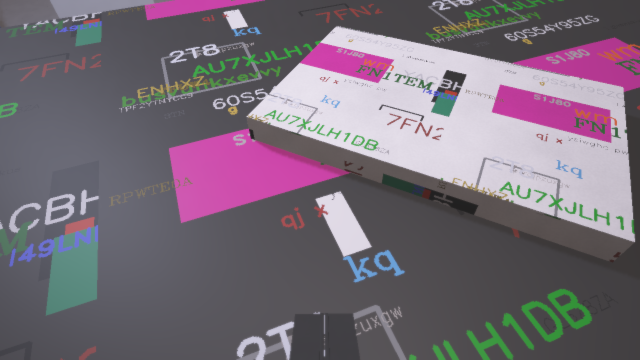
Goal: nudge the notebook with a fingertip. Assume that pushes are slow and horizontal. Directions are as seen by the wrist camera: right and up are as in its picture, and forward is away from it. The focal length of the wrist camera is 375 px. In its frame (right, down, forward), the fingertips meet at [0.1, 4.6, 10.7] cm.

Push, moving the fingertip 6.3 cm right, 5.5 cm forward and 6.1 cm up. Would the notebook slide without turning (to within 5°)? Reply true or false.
false
